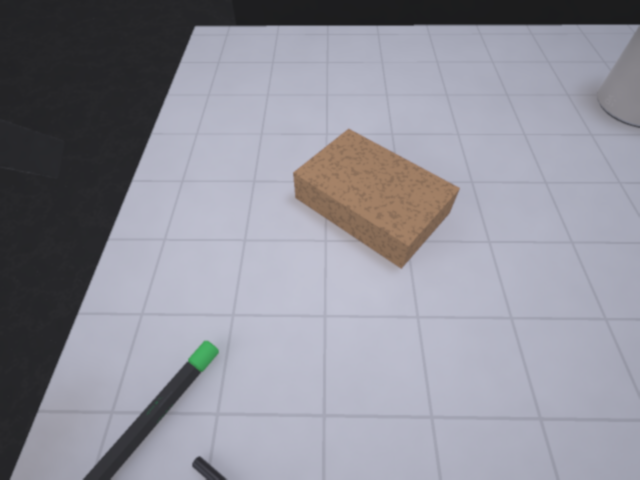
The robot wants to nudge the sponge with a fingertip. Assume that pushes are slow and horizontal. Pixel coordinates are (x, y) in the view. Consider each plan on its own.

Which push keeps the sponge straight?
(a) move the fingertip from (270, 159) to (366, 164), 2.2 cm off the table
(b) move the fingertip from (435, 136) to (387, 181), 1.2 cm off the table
(b)
